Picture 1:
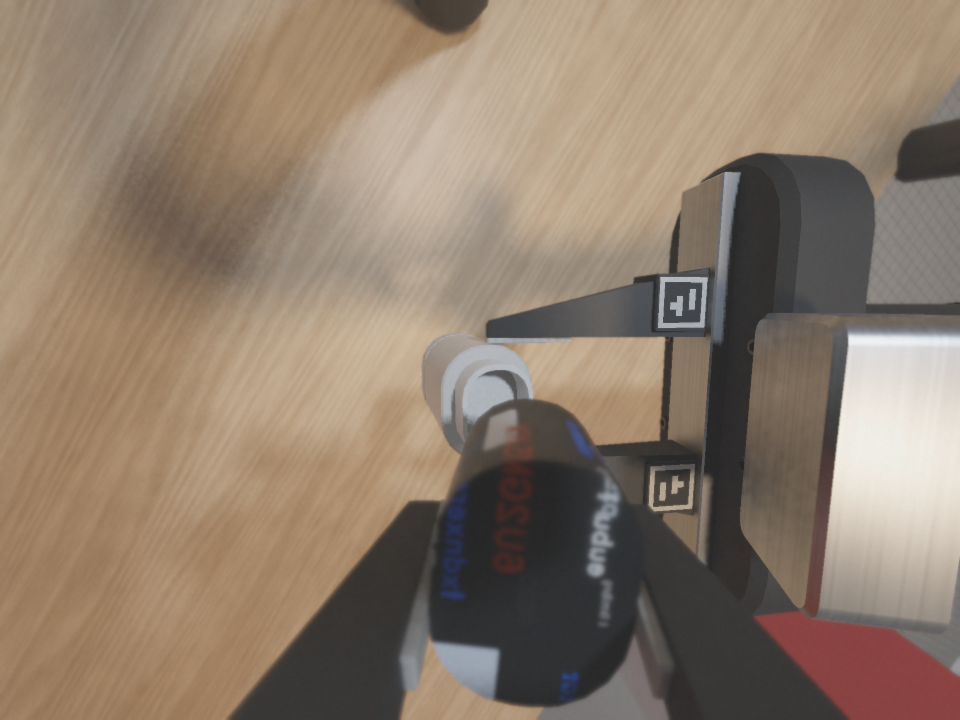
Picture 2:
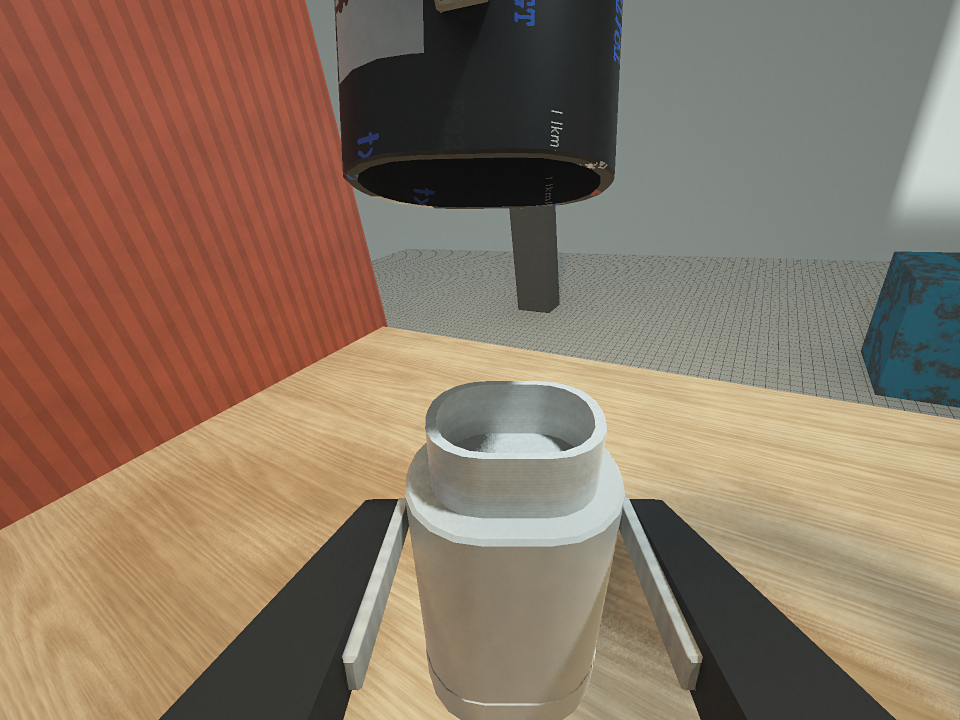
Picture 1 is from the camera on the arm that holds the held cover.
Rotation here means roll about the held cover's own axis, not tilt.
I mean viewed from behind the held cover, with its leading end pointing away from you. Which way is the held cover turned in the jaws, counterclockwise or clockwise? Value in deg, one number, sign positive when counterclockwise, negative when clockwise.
-5
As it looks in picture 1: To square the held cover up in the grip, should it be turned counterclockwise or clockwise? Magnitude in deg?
counterclockwise, 5 deg
